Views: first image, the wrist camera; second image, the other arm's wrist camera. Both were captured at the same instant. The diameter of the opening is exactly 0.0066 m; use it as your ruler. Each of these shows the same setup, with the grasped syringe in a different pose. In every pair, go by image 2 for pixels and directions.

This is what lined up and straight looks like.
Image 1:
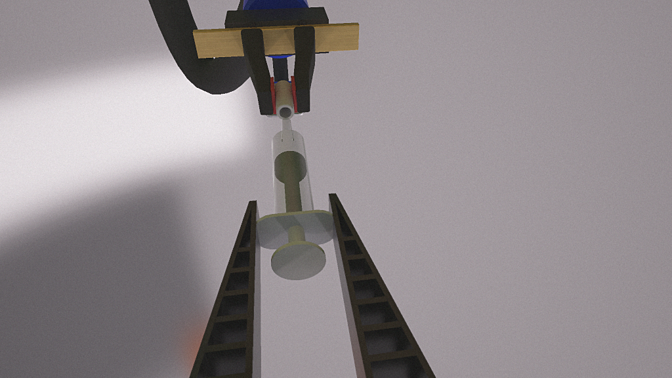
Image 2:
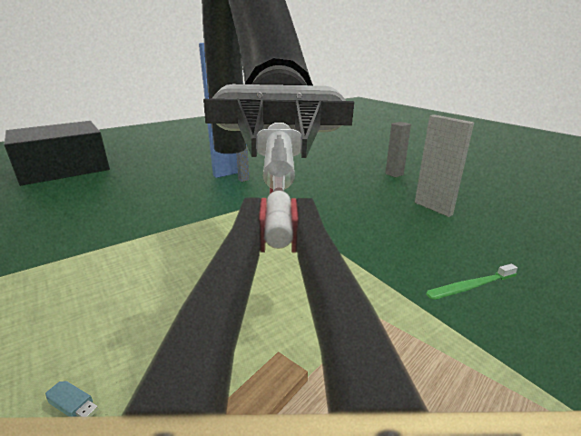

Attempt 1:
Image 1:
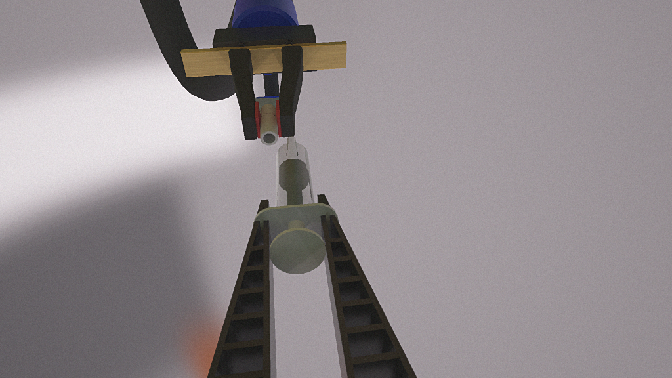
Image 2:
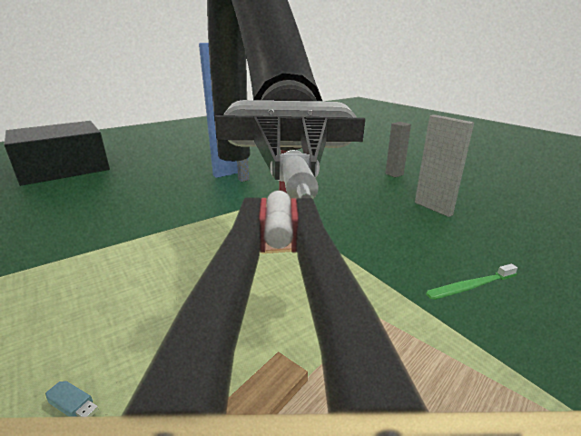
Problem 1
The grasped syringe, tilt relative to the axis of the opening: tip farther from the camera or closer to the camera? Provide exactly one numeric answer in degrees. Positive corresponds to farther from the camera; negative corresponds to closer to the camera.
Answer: -10
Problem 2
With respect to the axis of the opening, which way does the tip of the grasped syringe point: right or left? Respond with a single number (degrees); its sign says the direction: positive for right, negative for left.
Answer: 2
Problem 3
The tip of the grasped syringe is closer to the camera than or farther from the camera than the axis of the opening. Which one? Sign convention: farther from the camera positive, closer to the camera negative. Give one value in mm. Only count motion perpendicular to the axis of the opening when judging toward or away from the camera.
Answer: 1.9
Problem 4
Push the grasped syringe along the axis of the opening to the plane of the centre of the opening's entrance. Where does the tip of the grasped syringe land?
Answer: [306, 203]
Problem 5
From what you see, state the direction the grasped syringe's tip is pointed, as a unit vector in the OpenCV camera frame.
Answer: [0.05, 0.30, -0.95]

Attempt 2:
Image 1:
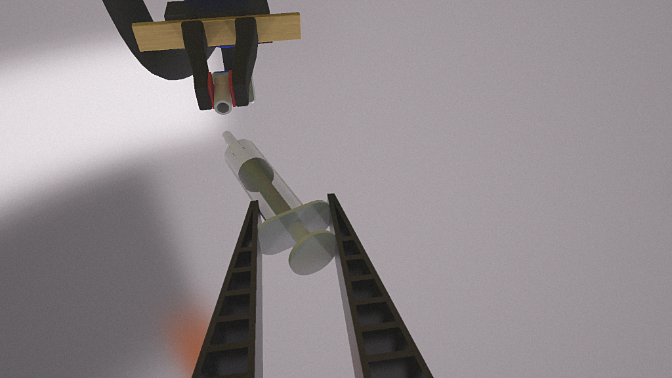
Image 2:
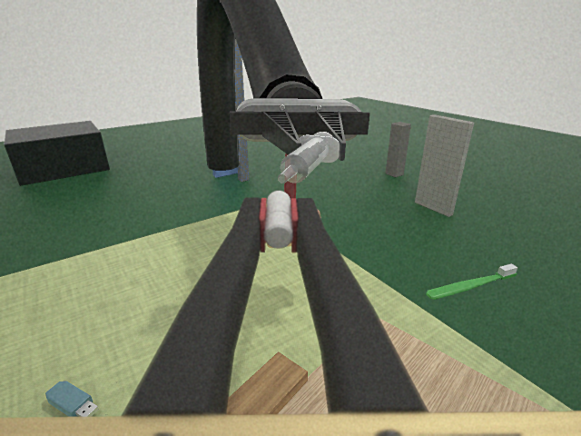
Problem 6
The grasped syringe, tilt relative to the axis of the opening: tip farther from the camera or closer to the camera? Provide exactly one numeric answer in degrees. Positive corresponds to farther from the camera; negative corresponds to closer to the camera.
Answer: -5
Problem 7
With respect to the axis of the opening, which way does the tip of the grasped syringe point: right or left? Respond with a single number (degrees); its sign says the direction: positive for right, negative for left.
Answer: -18
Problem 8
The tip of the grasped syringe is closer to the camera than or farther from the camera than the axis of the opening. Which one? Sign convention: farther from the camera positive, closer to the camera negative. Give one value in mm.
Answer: 0.9
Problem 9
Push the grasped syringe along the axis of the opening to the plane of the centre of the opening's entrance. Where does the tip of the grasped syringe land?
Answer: [282, 203]
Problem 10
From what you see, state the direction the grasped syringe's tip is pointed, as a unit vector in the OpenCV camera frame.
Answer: [-0.29, 0.36, -0.89]

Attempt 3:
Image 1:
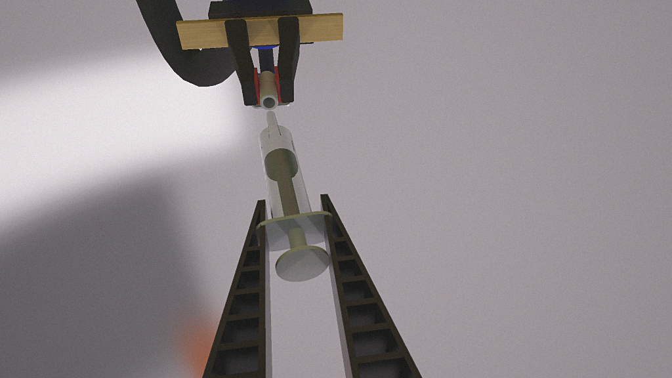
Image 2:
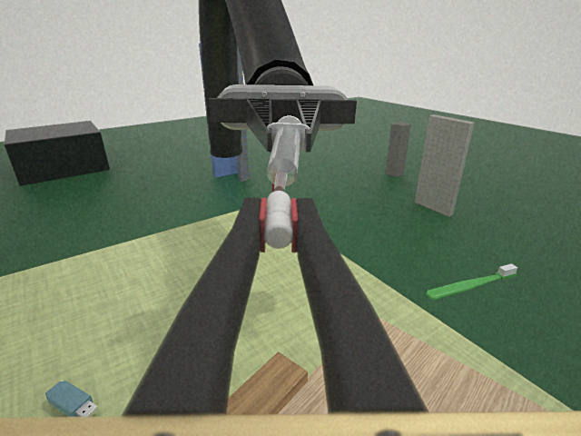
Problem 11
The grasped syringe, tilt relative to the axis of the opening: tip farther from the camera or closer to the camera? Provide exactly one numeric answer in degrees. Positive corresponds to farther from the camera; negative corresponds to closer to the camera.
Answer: 3
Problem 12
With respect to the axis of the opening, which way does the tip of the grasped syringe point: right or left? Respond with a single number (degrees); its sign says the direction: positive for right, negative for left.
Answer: -4
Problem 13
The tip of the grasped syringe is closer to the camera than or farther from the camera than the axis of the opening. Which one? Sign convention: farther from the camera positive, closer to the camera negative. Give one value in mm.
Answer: 2.0
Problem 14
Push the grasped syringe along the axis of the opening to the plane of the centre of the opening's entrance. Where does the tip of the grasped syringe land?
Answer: [279, 205]
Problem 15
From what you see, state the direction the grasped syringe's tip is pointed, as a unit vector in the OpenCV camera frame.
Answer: [-0.05, 0.51, -0.86]

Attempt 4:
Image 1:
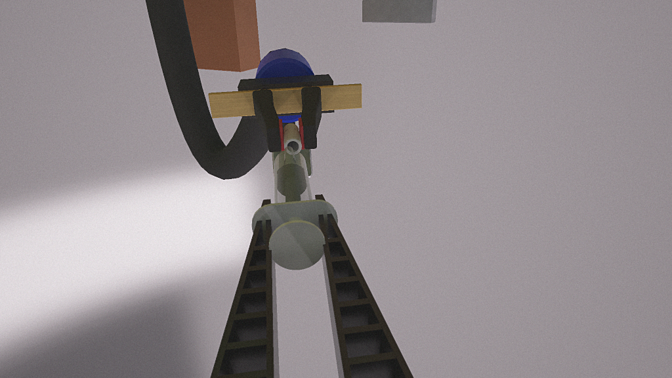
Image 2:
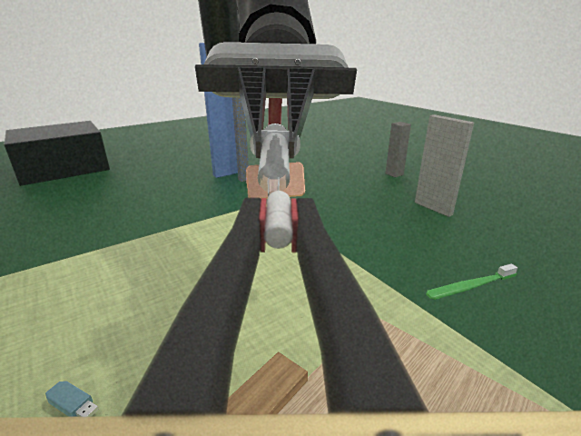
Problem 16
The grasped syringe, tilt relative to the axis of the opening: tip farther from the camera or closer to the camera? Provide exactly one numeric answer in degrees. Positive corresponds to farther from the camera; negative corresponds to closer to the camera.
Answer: 0
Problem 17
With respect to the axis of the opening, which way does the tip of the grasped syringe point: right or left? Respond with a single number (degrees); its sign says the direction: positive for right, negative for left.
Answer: 0
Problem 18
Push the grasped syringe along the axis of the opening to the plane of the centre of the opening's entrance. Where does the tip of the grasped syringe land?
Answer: [272, 201]
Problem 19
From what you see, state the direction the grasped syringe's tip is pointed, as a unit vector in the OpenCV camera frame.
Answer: [0.03, 0.46, -0.89]
